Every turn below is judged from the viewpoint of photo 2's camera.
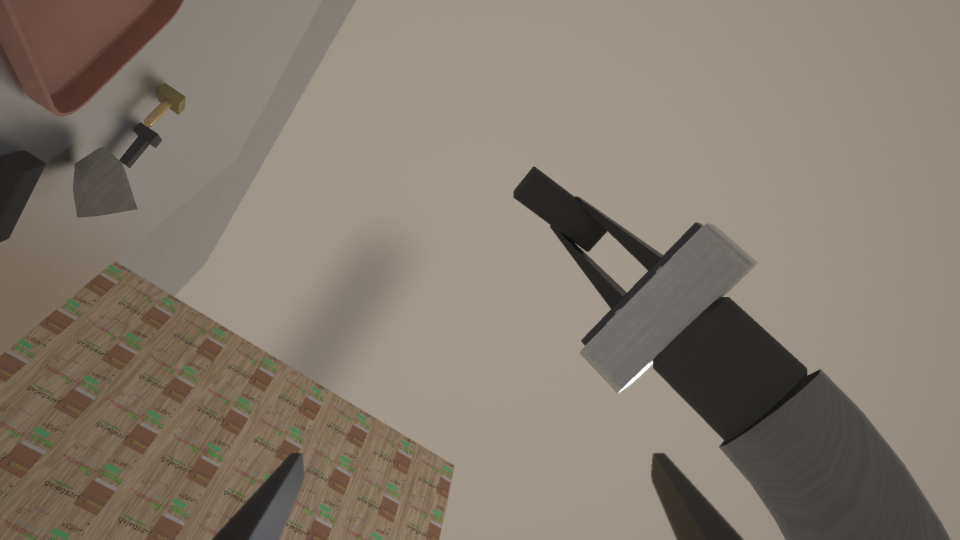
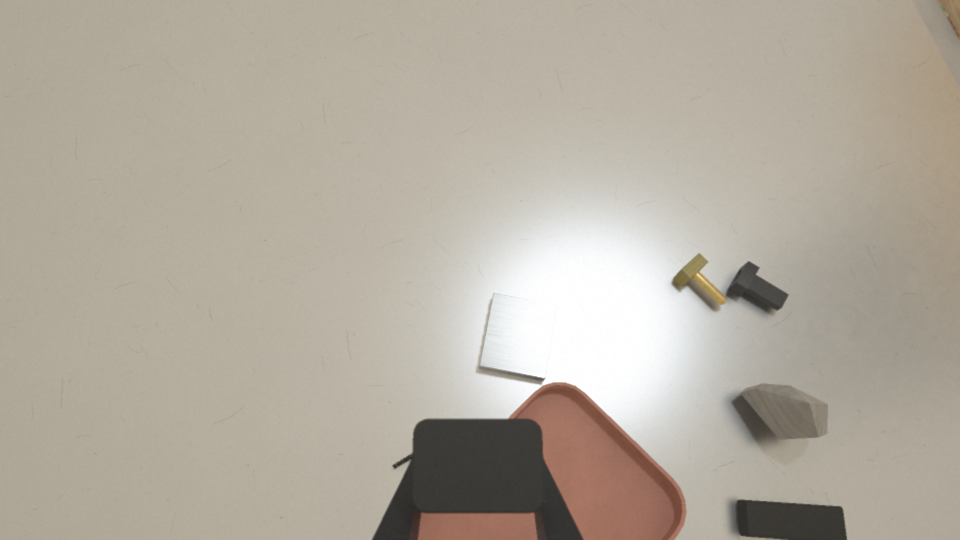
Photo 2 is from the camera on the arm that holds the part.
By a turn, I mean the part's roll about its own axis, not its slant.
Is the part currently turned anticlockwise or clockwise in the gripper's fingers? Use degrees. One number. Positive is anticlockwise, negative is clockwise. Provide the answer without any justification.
0
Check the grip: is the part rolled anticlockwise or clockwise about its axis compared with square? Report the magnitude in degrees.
0 degrees
